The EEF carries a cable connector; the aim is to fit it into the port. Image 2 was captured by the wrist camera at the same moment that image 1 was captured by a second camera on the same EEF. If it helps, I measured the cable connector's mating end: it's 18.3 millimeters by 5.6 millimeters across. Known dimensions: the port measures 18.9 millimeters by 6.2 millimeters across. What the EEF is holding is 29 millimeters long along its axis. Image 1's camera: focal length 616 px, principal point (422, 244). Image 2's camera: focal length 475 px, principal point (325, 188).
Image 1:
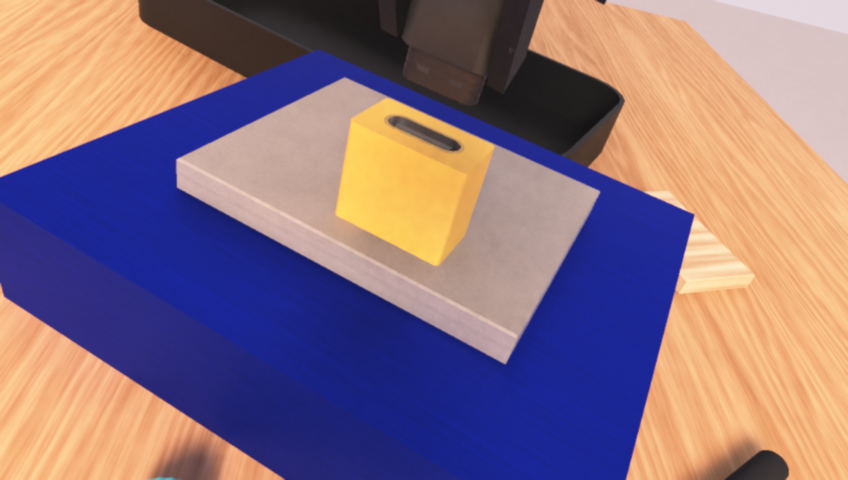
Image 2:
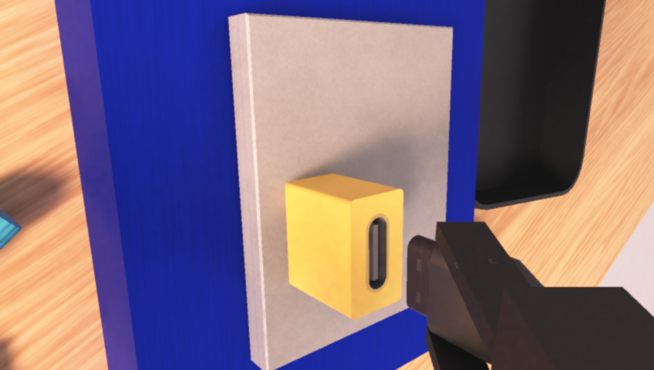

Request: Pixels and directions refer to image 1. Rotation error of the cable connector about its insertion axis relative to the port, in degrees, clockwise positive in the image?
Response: -3
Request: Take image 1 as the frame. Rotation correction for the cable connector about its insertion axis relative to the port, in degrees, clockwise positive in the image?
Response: +3
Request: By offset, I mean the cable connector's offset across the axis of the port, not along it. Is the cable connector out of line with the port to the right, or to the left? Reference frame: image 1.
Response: right
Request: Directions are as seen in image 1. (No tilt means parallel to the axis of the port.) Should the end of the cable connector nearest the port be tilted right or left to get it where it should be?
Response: right
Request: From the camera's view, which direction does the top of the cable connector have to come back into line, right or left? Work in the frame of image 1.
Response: Left
